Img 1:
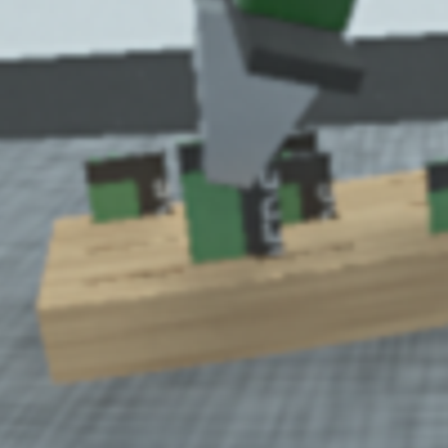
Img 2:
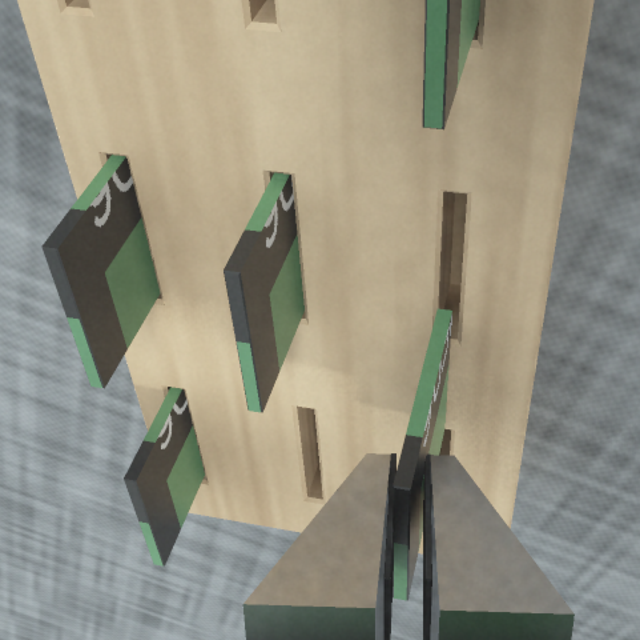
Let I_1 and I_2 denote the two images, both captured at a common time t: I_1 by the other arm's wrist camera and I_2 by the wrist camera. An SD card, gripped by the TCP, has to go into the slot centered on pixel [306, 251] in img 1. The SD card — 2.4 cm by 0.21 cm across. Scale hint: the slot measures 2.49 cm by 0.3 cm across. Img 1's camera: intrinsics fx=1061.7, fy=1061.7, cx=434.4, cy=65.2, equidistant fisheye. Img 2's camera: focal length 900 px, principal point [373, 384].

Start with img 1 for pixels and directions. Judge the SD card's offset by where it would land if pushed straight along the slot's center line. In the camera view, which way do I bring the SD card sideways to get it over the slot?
To the right
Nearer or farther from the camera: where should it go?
farther
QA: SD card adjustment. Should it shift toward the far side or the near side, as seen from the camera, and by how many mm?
Far side, 1.0 mm
